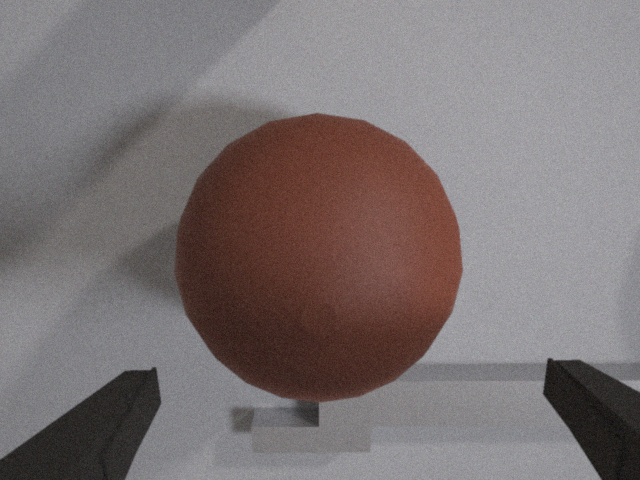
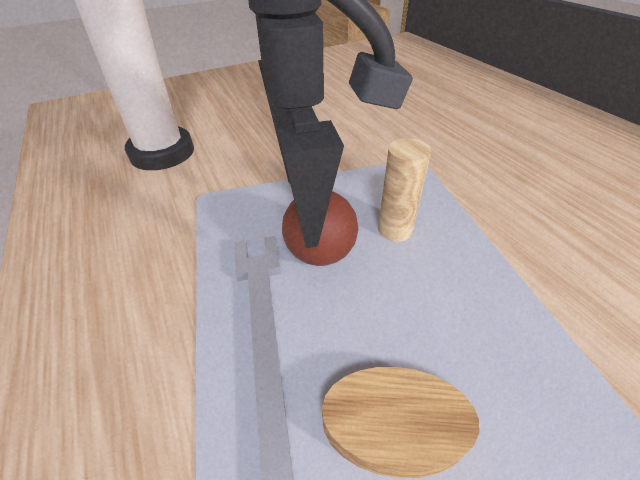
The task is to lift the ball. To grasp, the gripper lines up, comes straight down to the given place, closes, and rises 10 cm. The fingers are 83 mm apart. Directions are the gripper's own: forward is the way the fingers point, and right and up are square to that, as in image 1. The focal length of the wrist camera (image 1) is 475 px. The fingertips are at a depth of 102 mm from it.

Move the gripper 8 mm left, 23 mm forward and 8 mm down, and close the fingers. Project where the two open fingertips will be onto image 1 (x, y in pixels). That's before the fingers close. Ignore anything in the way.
[159, 360] and [470, 352]

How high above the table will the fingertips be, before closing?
44 mm

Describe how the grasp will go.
It slips out as the fingers close.
